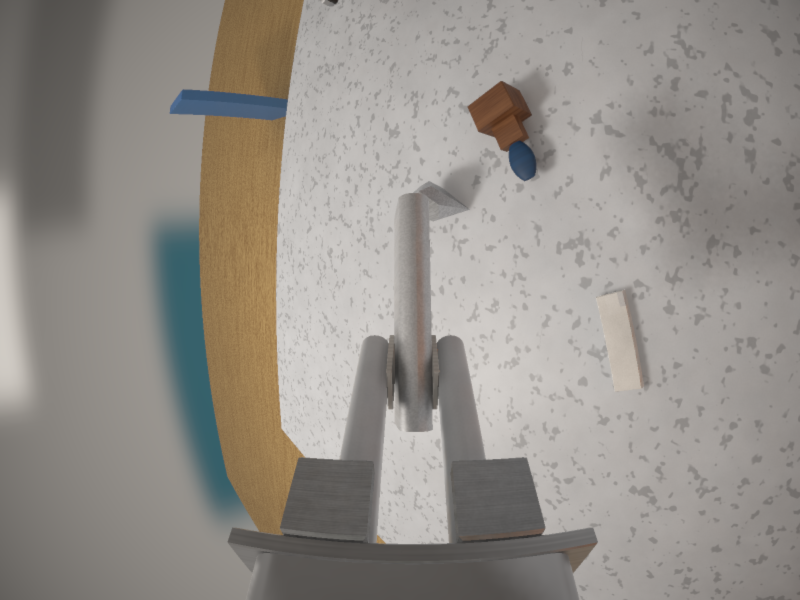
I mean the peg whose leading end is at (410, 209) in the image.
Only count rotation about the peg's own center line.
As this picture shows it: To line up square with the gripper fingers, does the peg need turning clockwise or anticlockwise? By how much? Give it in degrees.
7.3° anticlockwise
